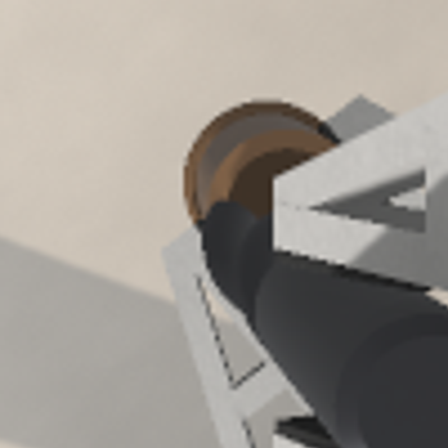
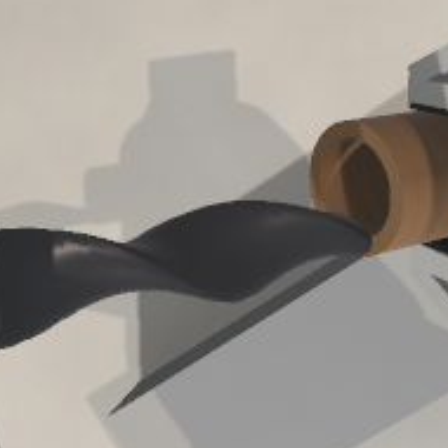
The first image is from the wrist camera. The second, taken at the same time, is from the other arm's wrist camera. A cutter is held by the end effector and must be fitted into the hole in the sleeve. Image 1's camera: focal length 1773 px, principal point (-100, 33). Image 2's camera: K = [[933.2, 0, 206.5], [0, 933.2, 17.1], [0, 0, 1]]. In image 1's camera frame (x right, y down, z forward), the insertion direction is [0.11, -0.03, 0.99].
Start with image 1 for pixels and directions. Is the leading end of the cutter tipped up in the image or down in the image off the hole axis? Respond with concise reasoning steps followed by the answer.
Leading end at (248, 242)
50 mm back along its center line: (331, 317)
If it were straight, that would be at (301, 334)
The difference has a component of 16.8 px up in the image
At about 12.7 px/mm, that's 16.8 / 12.7 = 1.3 mm
Its back end leans asin(1.3 / 50) = 1° that way, so its leading end points down in the image
So: down
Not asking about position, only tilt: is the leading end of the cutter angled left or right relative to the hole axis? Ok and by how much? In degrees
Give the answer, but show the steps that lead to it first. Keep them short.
Leading end at (248, 242)
50 mm back along its center line: (331, 317)
If it were straight, that would be at (301, 334)
The difference has a component of 29.7 px right
At about 13.02 px/mm, that's 29.7 / 13.02 = 2.3 mm
Its back end leans asin(2.3 / 50) = 3° that way, so its leading end points left
So: 3° left
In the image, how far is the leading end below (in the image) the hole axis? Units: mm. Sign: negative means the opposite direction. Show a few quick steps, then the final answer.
Leading end at (248, 242), hole at (288, 208)
Gap along the axis ≈ 2.2 mm
Pushed straight in, it lands at (246, 239)
Its miss has a component of 31.2 px down in the image
Scale that way ≈ 9.27 px/mm
Offset = 31.2 / 9.27 = 3.4 mm
So: 3.4
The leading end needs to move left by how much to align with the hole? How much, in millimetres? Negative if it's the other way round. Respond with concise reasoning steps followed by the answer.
Leading end at (248, 242), hole at (288, 208)
Gap along the axis ≈ 2.2 mm
Pushed straight in, it lands at (246, 239)
Its miss has a component of 41.3 px left
Scale that way ≈ 9.46 px/mm
Offset = 41.3 / 9.46 = 4.4 mm
So: -4.4
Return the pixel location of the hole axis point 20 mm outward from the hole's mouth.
(310, 234)
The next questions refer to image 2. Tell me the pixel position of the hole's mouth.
(353, 188)
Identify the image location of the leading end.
(340, 233)
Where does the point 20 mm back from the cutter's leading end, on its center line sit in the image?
(209, 254)
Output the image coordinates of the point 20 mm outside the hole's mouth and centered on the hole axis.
(224, 212)
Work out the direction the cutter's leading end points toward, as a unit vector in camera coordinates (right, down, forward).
[0.82, 0.01, 0.57]
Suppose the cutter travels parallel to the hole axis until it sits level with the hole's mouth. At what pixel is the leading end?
(353, 231)
